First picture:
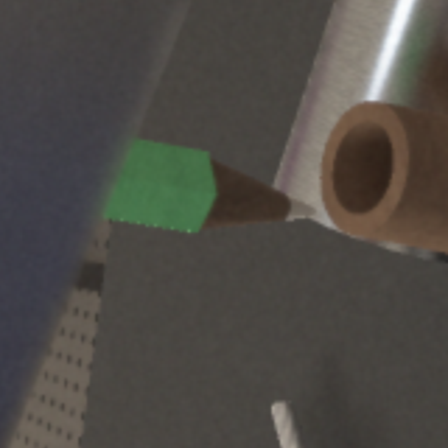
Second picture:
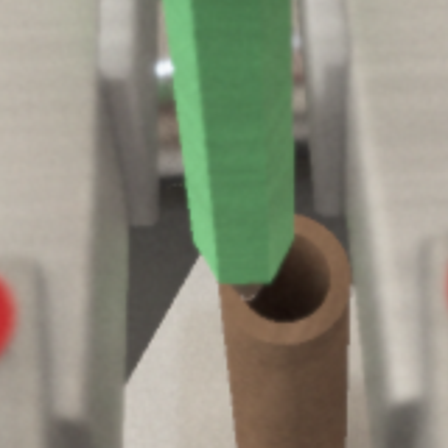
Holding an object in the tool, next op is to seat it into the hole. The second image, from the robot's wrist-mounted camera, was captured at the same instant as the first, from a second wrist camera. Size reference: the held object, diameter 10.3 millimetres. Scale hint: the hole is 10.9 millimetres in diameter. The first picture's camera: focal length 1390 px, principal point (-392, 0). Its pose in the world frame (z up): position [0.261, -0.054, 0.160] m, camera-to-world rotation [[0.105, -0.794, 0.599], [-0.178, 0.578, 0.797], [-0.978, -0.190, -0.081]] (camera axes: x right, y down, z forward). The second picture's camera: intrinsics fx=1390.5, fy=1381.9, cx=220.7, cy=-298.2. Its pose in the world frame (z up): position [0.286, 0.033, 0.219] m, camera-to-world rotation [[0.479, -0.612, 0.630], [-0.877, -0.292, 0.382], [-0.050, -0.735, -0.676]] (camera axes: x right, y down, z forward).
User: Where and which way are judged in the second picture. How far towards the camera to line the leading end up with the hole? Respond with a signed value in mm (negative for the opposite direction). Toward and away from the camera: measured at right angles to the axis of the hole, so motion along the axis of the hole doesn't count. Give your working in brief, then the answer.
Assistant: The second picture: leading end at (247, 296), hole at (284, 276)
The first picture: leading end at (312, 212), hole at (362, 167)
Let g be the gap along the axis, d the offset away from the second picture's camera, and s the offset to the right in the second picture
s ≈ -4.3 mm
In the second picture it looks -1.9 mm out along the axis: 0.42 g + 0.91 d + 0.03 s = -1.9
In the first picture it looks 4.0 mm out along the axis: 0.83 g + 0.51 d - 0.22 s = 4.0
Solving: g = 6.8 mm, d = -5.1 mm
Answer: -5.1
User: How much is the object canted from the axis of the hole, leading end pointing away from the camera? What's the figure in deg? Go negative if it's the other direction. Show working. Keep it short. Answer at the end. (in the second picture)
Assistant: If it were straight, the object would be seen about 24° from end-on
It's seen about 21° from end-on
Its rear end leans 24 - 21 = 3° closer to the camera, so its leading end points farther from the camera
Answer: 3
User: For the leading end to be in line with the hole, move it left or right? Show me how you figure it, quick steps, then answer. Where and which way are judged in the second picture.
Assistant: Leading end at (247, 296), hole at (284, 276)
Gap along the axis ≈ 6.8 mm
Pushed straight in, it lands at (249, 322)
Its miss has a component of 37.1 px left
Scale that way ≈ 8.64 px/mm
Offset = 37.1 / 8.64 = 4.3 mm
Answer: right
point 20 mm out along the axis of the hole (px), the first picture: (197, 135)
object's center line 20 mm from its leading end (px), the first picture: (148, 183)
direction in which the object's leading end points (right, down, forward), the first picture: [0.98, 0.18, 0.13]
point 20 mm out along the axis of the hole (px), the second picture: (280, 192)
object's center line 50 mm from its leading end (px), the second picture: (232, 68)
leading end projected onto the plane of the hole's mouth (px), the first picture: (369, 222)
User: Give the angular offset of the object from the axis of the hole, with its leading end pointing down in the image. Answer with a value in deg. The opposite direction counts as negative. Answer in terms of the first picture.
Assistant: -1
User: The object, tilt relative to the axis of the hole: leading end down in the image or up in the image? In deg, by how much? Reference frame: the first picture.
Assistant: up, 1 degree
